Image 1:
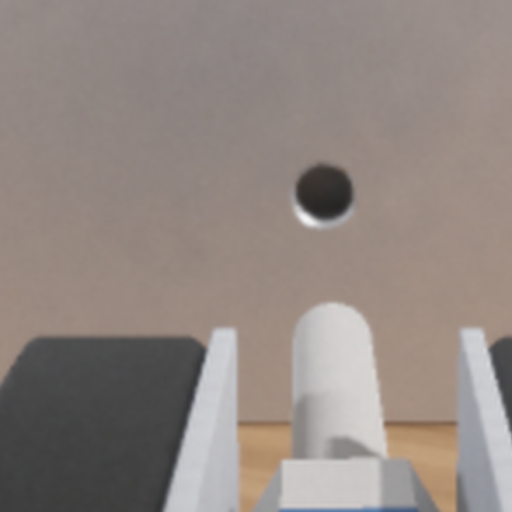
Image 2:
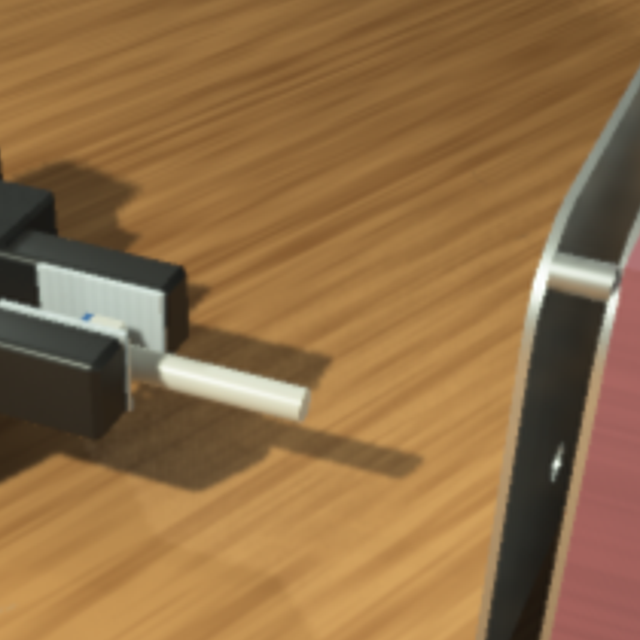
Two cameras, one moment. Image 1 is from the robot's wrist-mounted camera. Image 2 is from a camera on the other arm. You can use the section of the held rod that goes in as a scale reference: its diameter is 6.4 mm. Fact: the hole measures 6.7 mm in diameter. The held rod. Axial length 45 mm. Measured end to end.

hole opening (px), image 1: (324, 195)
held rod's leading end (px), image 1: (332, 340)
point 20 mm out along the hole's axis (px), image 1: (321, 245)
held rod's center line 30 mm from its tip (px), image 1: (341, 502)
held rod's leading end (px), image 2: (304, 406)
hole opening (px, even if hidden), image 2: (548, 460)
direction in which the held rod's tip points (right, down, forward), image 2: [0.94, 0.26, -0.23]
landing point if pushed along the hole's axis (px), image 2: (545, 468)
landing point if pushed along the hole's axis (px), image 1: (336, 201)
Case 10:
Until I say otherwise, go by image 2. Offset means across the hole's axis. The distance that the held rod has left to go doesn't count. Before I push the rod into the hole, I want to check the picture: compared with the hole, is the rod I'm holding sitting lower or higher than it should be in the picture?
lower
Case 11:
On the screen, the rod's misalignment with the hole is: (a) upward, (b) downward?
(b) downward
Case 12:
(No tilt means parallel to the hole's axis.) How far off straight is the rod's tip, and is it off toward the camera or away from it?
2°, away from the camera
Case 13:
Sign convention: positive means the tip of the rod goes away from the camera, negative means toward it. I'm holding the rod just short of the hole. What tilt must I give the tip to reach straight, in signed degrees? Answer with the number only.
-2
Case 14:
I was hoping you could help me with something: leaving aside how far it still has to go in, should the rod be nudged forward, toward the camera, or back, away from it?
back
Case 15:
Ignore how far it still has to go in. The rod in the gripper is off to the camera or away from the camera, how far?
To the camera, 1 mm.
